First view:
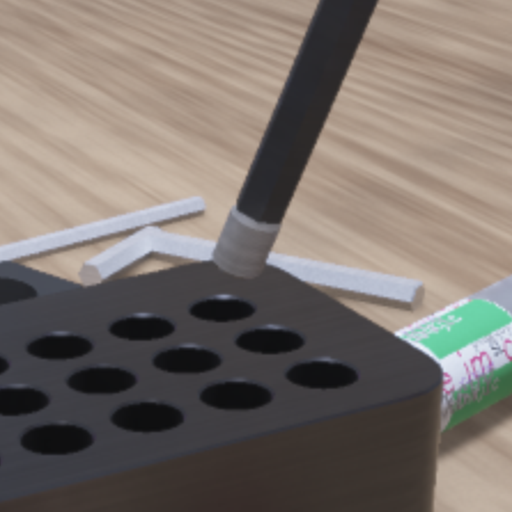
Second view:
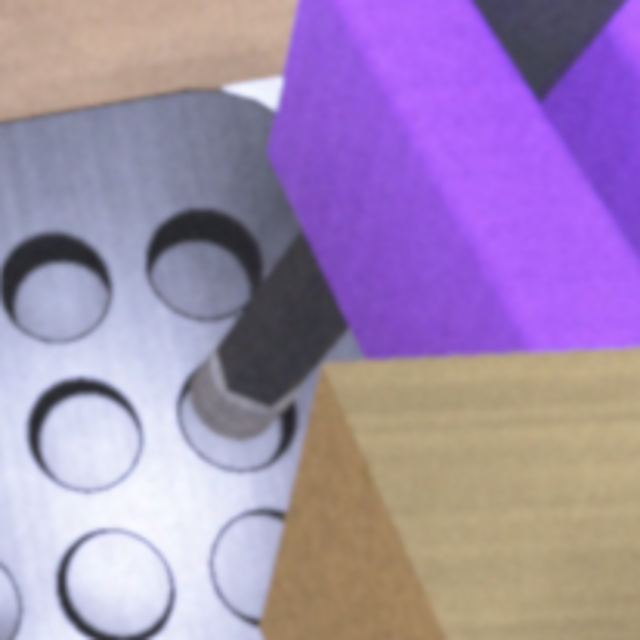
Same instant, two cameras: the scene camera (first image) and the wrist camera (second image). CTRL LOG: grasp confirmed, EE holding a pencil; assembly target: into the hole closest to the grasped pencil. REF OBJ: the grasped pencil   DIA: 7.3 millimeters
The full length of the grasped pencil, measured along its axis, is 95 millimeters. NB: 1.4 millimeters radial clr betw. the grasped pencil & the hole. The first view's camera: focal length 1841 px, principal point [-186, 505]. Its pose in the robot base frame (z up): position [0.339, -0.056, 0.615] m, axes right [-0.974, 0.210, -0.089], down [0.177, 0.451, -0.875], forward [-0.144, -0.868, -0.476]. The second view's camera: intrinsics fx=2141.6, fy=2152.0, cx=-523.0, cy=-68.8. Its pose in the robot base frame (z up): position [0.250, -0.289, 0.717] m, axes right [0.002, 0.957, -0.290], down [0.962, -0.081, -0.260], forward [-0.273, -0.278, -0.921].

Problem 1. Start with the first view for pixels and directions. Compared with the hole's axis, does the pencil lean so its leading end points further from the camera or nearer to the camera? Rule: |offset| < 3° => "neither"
further
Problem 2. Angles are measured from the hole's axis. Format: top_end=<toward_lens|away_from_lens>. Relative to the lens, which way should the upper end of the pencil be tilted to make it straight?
top_end=away_from_lens
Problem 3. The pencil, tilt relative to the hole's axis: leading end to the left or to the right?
left
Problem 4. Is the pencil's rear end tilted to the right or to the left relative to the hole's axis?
right
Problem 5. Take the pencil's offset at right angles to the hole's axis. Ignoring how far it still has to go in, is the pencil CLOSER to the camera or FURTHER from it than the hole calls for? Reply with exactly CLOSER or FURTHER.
FURTHER
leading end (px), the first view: [234, 269]
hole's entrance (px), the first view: [235, 394]
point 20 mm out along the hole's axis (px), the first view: [238, 264]
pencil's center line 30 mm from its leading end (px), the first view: [316, 76]
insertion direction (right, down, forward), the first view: [0.09, 0.88, 0.48]
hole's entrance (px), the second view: [236, 413]
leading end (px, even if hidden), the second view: [229, 402]
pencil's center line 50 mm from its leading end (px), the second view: [418, 161]
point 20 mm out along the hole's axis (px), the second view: [245, 400]
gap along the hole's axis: 0.0189 m
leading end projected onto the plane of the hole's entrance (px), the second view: [222, 414]
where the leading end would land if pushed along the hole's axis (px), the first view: [231, 390]
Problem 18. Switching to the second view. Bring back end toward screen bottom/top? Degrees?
Toward screen bottom, 15°
